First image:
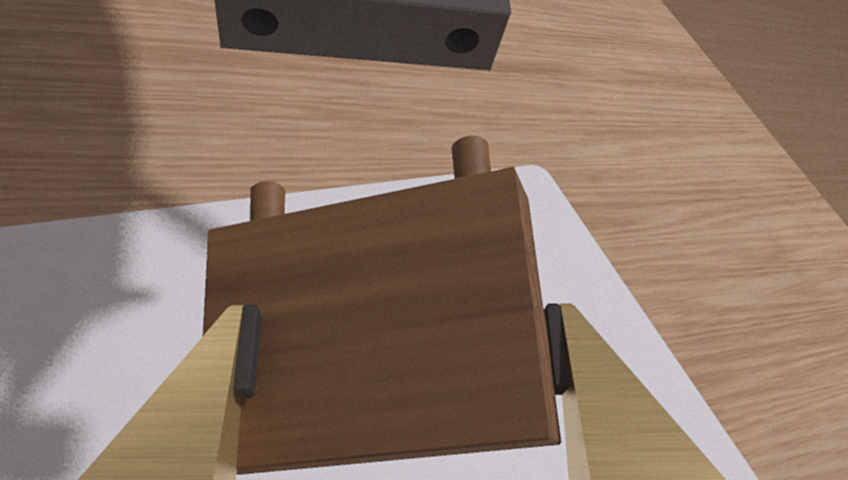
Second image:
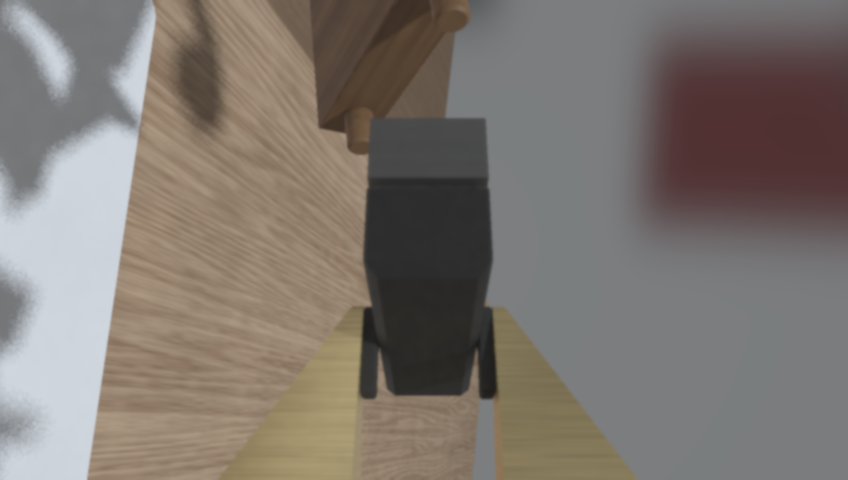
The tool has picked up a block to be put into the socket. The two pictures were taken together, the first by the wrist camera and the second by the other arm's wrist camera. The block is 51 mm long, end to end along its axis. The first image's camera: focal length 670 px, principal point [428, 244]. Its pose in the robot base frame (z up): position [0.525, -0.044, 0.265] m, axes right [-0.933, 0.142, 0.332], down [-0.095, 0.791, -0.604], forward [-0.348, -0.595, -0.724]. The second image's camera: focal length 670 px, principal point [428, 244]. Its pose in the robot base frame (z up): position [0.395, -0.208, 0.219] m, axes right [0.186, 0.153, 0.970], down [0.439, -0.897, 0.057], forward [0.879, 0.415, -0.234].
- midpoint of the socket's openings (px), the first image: [363, 31]
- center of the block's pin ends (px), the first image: [364, 166]
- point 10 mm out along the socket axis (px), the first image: [364, 70]
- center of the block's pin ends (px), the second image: [402, 92]
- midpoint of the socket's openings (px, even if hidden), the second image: [428, 218]
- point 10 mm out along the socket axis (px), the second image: [428, 171]
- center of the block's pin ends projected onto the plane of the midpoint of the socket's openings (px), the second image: [399, 217]
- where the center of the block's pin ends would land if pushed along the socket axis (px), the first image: [363, 50]

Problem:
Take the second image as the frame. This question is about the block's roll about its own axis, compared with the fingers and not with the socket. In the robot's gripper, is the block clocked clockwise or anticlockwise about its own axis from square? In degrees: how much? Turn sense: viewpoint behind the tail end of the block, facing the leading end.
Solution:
anticlockwise, 20°

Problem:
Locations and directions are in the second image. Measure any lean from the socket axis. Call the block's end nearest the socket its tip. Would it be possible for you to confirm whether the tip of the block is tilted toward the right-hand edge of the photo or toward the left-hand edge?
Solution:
It is tilted toward the right-hand edge.

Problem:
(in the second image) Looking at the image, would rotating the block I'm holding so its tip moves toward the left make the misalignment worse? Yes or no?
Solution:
No

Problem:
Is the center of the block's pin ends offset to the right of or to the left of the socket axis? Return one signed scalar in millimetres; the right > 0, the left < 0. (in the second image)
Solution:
-5.0

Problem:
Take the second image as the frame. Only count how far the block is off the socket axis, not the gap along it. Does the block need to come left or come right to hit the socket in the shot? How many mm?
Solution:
Right, 5.0 mm

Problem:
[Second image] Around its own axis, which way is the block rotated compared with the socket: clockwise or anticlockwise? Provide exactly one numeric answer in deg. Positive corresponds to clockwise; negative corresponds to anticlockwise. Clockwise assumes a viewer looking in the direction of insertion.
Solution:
-28

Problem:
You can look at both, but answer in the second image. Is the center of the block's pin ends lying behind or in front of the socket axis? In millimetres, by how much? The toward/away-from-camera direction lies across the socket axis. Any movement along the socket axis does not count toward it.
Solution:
in front, 0.2 mm

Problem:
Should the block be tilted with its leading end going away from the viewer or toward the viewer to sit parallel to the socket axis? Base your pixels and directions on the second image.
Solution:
toward

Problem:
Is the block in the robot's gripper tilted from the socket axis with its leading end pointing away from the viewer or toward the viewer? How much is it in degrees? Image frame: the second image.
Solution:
away, 2°
